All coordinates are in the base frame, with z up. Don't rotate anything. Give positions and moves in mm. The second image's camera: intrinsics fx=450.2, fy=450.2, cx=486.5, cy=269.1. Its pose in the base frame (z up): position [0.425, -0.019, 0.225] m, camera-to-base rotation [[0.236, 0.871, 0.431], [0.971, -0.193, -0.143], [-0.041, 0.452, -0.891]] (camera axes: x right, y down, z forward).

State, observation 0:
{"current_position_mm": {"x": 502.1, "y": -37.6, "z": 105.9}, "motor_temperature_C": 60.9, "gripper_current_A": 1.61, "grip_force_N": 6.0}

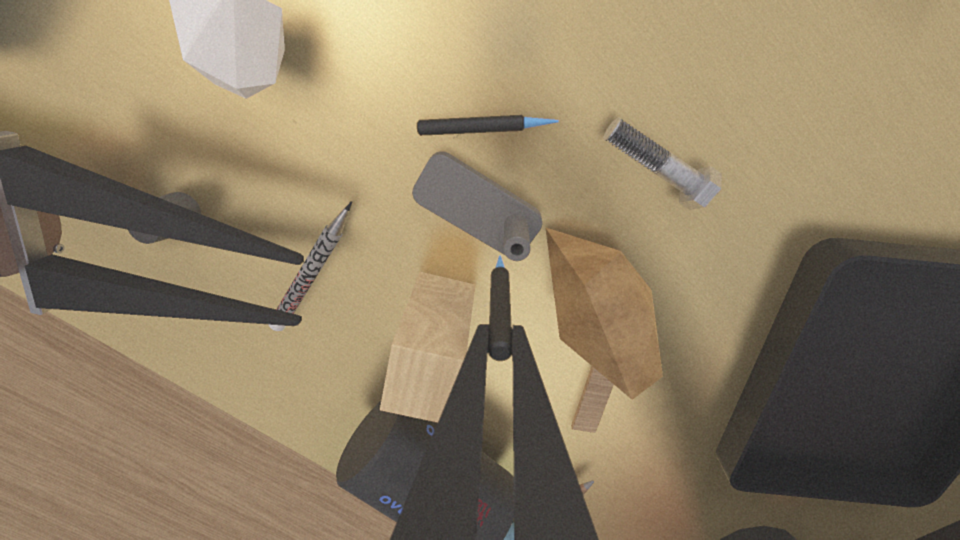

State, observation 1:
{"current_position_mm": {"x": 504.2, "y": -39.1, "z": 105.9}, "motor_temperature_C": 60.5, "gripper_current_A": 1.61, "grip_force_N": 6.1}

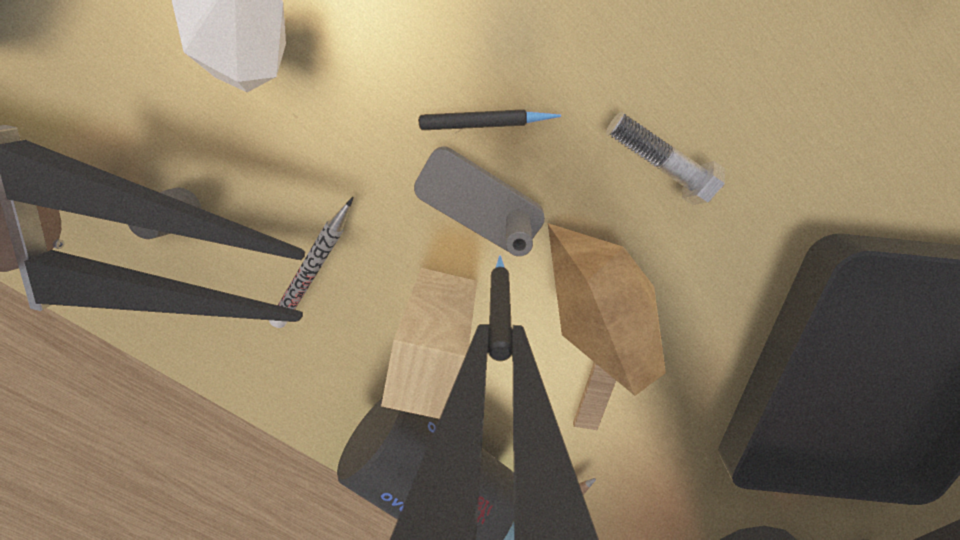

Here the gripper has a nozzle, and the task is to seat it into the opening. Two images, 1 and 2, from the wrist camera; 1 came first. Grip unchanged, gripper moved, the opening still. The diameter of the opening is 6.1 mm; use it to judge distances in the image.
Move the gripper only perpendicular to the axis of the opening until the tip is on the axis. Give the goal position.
{"x": 506.2, "y": -30.8, "z": 105.9}

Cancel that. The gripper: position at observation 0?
{"x": 502.1, "y": -37.6, "z": 105.9}
